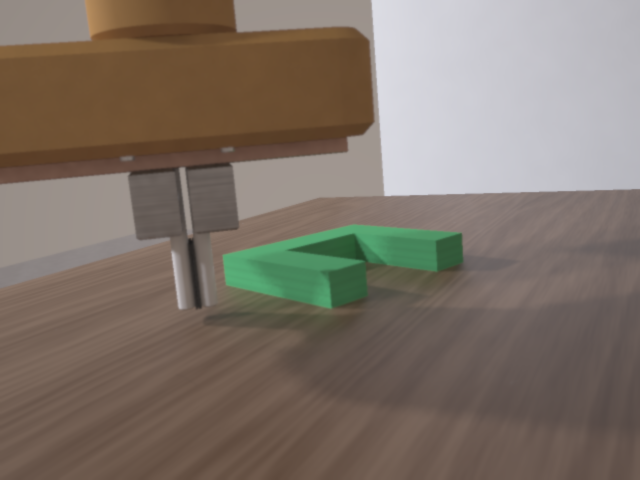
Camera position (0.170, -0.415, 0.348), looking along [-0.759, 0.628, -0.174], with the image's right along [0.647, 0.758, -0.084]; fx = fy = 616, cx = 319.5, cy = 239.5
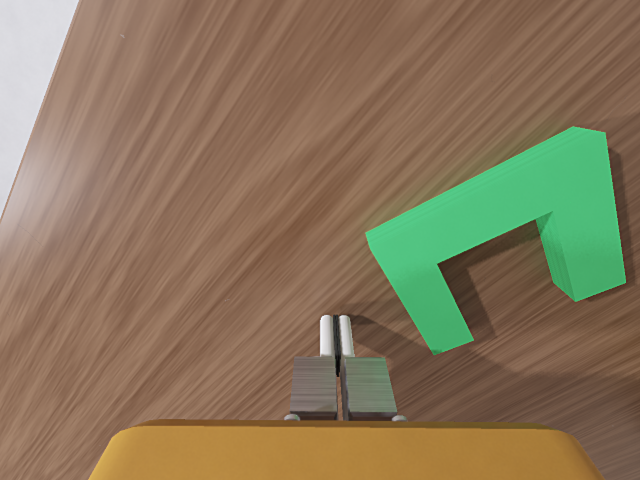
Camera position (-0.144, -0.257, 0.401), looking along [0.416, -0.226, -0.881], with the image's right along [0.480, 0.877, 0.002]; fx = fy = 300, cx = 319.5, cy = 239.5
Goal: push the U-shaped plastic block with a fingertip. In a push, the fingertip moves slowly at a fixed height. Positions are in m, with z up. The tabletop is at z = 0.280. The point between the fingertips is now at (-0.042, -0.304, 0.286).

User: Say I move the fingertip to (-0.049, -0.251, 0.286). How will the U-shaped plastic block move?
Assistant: It slides along with almost no turn.
